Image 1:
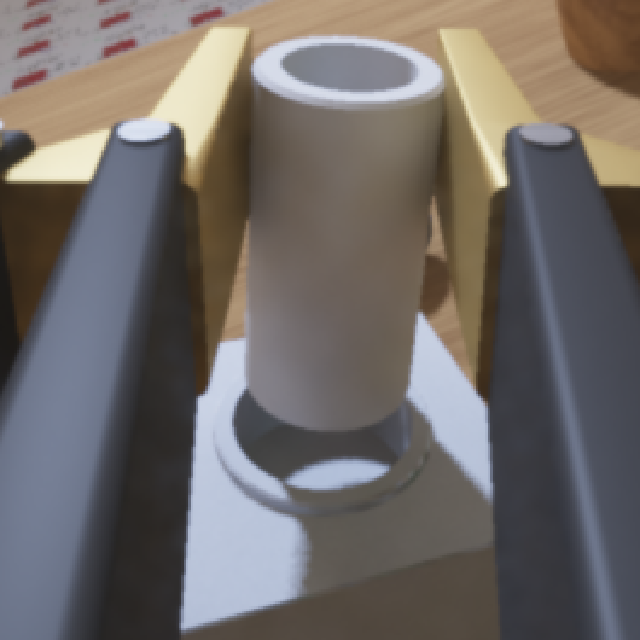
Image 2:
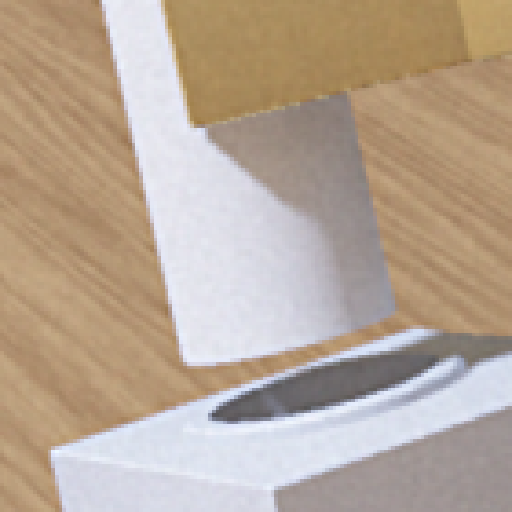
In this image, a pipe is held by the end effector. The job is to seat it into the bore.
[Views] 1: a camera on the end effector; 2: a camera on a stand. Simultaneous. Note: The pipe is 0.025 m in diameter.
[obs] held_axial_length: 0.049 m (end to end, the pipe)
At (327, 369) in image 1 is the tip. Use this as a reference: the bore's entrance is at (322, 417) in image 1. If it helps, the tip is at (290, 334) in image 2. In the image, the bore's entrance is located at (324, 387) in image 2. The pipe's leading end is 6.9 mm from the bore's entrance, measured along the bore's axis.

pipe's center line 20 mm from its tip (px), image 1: (335, 256)
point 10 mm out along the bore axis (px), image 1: (324, 363)
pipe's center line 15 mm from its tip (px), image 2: (262, 208)
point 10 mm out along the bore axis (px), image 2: (305, 303)
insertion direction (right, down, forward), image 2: [0.21, 0.98, 0.06]
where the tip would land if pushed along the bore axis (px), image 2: (303, 392)
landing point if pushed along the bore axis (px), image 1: (326, 406)
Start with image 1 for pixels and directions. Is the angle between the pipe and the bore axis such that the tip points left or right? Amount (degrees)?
2 degrees left
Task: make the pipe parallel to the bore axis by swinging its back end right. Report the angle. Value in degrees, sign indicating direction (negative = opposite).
-2
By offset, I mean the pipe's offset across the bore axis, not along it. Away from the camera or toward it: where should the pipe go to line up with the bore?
Toward it
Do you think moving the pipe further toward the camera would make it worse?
No
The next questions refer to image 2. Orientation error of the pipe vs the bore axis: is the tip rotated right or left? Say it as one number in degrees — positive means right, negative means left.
0
